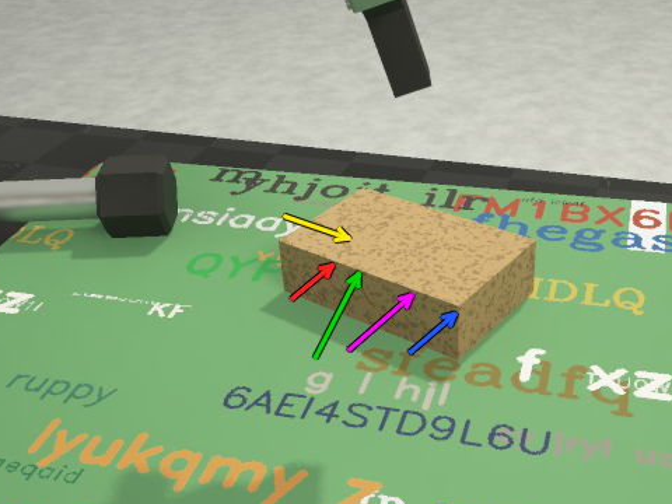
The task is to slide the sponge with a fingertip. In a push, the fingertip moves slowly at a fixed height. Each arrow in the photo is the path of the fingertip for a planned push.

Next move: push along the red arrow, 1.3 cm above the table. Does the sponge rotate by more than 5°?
Yes.
